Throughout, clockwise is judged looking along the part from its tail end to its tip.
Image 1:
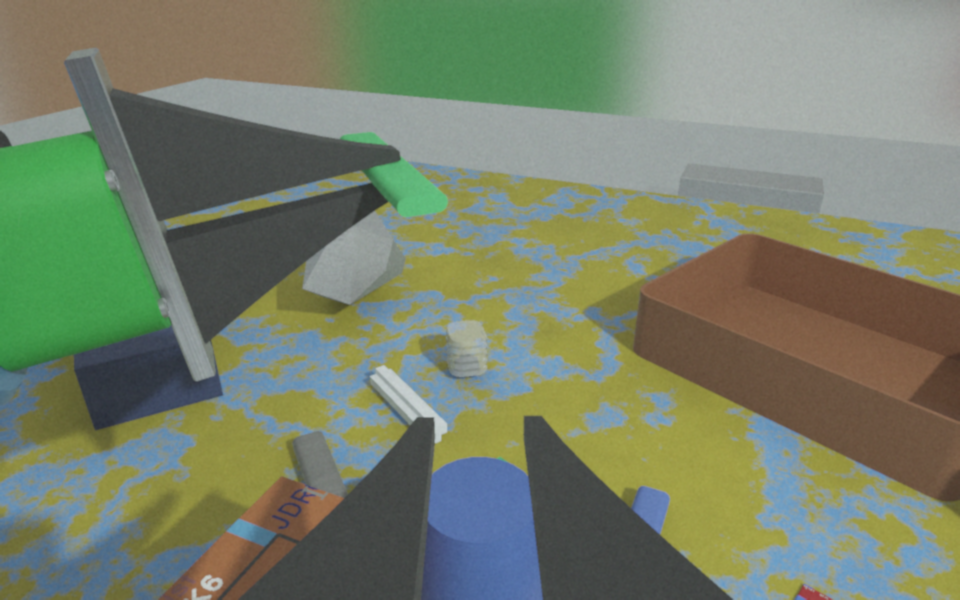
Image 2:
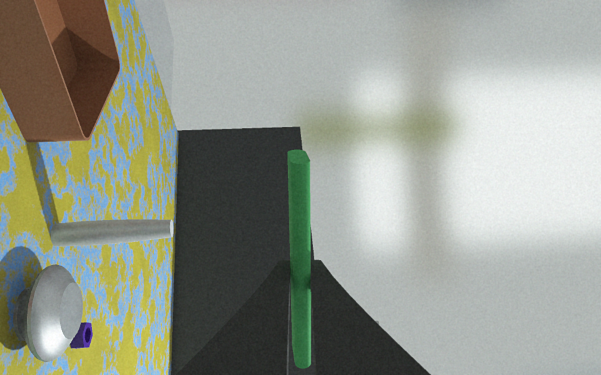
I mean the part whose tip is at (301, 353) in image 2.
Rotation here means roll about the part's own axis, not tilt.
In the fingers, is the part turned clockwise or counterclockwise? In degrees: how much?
7° counterclockwise
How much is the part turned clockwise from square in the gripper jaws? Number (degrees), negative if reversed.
-7
